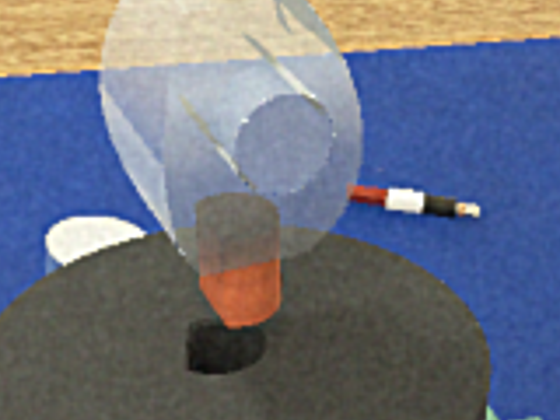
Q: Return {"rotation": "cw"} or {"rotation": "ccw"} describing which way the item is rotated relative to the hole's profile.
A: {"rotation": "ccw"}

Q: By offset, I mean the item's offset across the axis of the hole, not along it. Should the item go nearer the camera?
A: Yes

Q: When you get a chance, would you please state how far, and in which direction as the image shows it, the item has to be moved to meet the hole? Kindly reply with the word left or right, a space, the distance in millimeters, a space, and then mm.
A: left 2.6 mm
